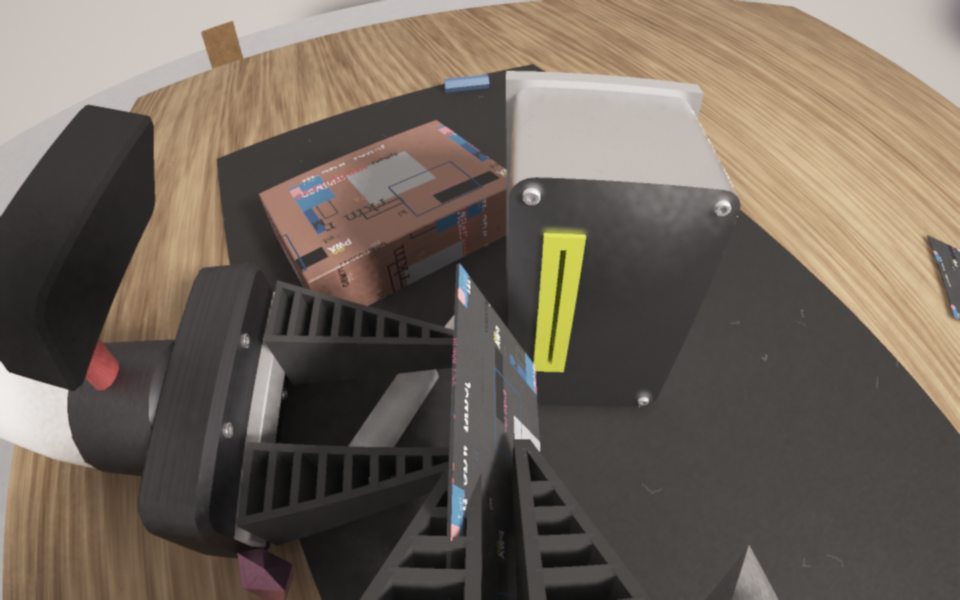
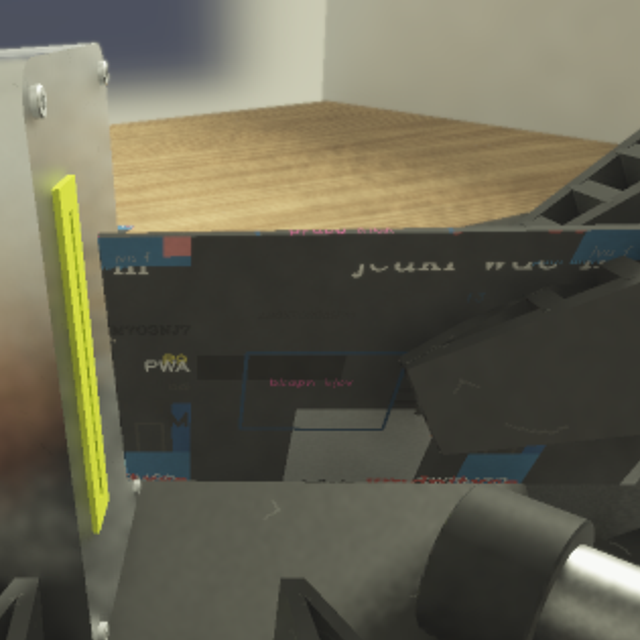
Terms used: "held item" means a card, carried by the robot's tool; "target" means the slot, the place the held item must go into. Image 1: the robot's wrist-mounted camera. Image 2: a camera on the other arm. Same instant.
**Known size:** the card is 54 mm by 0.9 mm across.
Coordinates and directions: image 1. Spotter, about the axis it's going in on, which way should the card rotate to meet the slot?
Clockwise
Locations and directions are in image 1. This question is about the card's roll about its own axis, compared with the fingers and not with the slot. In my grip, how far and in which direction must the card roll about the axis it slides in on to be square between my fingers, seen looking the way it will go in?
25.2° clockwise
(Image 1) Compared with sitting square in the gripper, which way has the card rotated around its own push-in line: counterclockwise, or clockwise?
It has rotated counterclockwise, by 25.2 degrees.
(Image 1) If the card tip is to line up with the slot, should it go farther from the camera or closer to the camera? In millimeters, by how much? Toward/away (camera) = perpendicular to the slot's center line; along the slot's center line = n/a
farther, 6.5 mm
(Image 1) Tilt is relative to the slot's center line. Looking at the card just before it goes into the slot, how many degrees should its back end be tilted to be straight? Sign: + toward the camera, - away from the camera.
+2.1°
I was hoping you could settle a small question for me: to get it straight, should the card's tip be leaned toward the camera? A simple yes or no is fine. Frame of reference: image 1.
No
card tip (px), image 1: (501, 321)
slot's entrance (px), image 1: (555, 315)
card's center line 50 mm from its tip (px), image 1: (505, 490)
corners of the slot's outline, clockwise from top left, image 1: (560, 251), (566, 251), (551, 363), (546, 363)
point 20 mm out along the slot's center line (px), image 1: (557, 369)
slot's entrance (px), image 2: (87, 368)
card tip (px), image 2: (114, 380)
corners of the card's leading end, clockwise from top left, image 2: (98, 242), (126, 471), (126, 476), (98, 246)
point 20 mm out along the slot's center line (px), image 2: (202, 368)
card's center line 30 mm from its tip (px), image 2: (319, 380)
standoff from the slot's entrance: 8.0 mm
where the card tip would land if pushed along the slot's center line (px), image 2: (62, 380)
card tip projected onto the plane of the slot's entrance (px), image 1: (502, 300)
